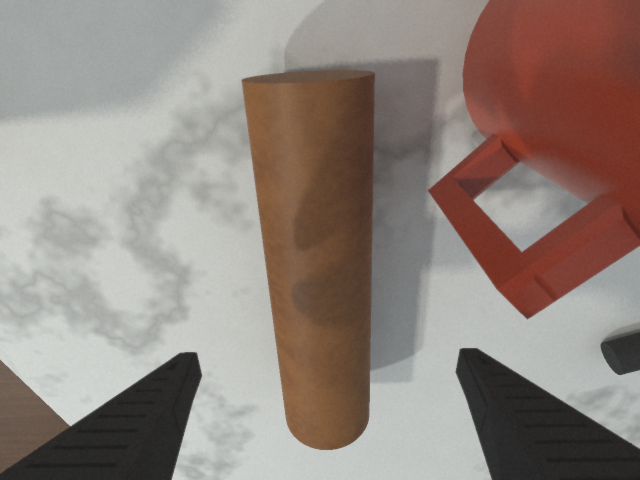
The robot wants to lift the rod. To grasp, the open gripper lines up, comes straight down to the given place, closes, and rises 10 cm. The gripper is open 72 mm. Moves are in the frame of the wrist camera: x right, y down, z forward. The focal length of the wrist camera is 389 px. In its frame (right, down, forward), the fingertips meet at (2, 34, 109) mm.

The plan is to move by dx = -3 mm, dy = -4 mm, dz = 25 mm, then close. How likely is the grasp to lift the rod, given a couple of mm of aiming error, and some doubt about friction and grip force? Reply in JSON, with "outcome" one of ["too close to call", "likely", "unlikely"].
{"outcome": "unlikely"}

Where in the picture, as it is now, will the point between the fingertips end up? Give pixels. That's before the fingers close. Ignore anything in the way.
(317, 327)
